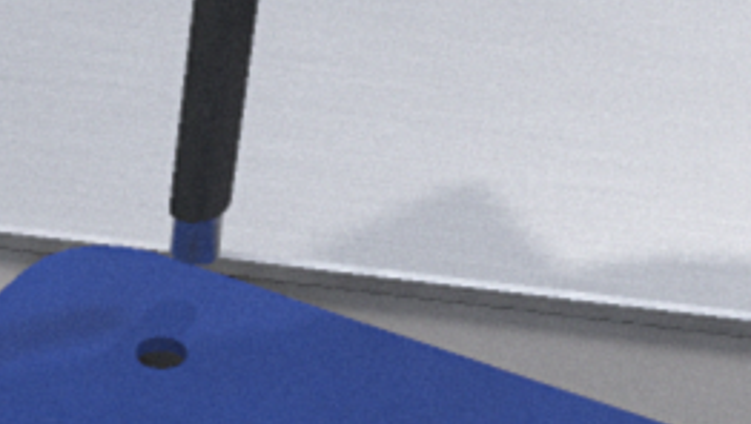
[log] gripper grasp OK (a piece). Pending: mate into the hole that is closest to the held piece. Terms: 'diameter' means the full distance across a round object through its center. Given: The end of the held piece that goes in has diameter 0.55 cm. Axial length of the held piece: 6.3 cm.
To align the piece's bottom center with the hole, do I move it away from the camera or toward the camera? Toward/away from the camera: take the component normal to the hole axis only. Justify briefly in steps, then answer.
Bottom at (194, 253), hole at (161, 352)
Gap along the axis ≈ 5.7 mm
Pushed straight in, it lands at (192, 296)
Its miss has a component of 57.3 px away from the camera
Scale that way ≈ 5.49 px/mm
Offset = 57.3 / 5.49 = 10.4 mm
Answer: Toward

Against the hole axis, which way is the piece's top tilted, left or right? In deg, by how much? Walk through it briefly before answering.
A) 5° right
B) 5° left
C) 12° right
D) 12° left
Bottom at (194, 253)
20 mm back along its center line: (215, 85)
If it were straight, that would be at (199, 89)
The difference has a component of 16.1 px right
At about 9.84 px/mm, that's 16.1 / 9.84 = 1.6 mm
Its top leans asin(1.6 / 20) = 5° that way, so its bottom points left
Answer: A

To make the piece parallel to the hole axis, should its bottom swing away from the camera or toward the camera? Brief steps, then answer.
If it were straight, the piece would be seen about 56° from end-on
It's seen about 60° from end-on
Its top leans 60 - 56 = 4° away from the camera, so its bottom points toward the camera
Answer: Away
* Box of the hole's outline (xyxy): [134, 336, 187, 369]
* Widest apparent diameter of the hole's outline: 54 px
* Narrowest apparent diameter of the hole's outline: 32 px
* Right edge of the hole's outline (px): (188, 353)
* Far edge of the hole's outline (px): (161, 336)
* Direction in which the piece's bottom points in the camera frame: [-0.08, 0.84, 0.54]
